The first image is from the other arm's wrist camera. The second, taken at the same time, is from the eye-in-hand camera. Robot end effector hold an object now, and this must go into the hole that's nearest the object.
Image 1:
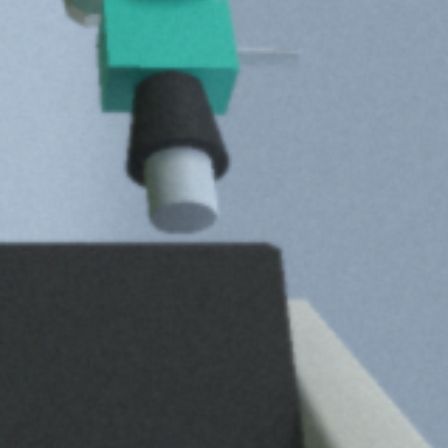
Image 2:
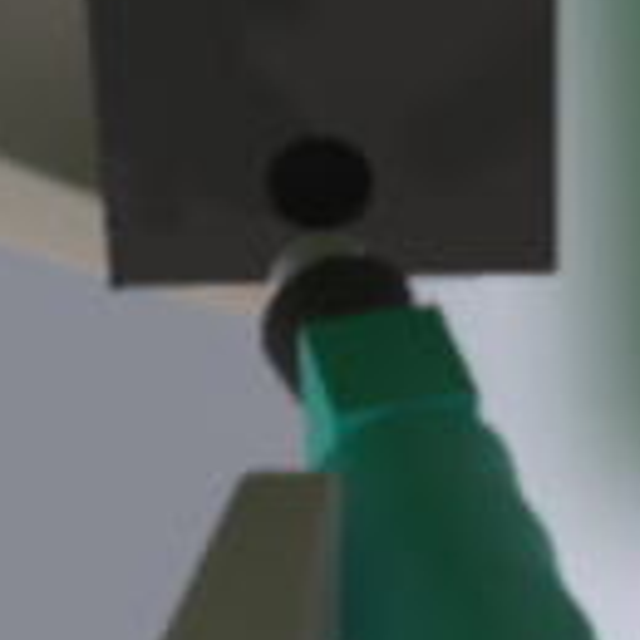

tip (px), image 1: (183, 218)
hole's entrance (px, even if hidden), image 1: (155, 283)
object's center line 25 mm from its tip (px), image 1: (160, 20)
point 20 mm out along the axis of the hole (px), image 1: (141, 91)
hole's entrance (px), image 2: (319, 184)
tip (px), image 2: (320, 273)
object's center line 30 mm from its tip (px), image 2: (432, 558)
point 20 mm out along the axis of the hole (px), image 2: (312, 346)
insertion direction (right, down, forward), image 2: [-0.03, -0.35, 0.93]
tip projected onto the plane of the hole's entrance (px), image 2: (322, 224)
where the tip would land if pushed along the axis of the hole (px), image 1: (189, 283)
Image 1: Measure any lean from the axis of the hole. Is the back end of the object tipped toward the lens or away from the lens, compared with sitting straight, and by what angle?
Away from the lens, 13°
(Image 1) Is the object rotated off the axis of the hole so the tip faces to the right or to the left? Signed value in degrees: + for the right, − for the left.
+1
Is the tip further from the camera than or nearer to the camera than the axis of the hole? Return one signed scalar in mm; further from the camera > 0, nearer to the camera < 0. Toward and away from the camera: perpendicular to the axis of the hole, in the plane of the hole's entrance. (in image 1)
+1
